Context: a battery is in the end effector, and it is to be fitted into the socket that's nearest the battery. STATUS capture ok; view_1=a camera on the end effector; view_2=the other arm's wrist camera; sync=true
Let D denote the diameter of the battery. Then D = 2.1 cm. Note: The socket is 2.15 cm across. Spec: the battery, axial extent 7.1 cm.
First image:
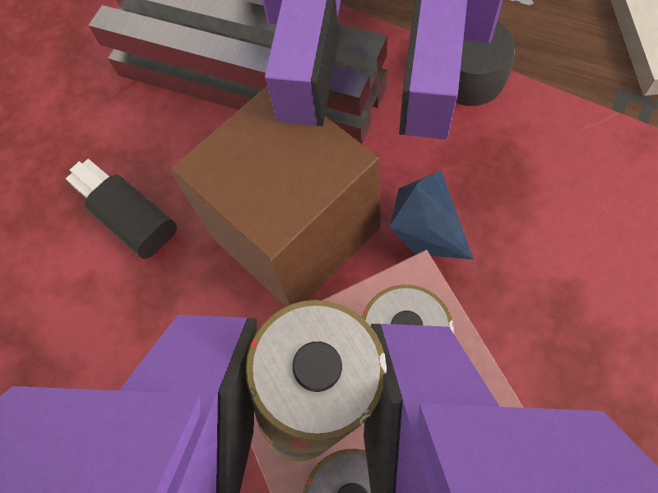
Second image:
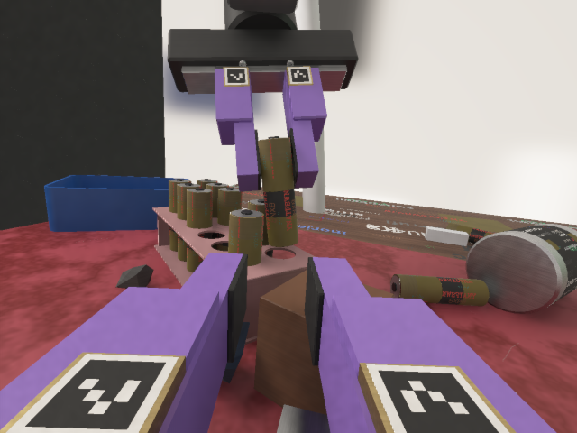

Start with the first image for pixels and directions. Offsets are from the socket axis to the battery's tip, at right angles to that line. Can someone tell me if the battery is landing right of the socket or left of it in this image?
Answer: It's landing left of it.

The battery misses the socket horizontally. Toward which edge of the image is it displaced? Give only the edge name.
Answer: left

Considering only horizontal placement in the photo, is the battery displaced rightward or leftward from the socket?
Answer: It's displaced leftward.

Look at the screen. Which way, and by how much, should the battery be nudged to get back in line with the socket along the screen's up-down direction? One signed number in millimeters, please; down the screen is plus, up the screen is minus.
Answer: -4.2 mm

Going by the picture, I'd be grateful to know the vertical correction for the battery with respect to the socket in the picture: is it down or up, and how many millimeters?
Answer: Up, 4.2 mm

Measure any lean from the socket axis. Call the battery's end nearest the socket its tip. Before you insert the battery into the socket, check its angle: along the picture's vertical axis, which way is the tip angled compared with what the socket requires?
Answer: Up

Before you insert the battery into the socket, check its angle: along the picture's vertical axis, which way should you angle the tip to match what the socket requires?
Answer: Down

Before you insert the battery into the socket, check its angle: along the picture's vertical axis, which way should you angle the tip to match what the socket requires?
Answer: Down

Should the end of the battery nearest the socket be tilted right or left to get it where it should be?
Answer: right

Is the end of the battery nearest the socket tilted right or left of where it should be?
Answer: left
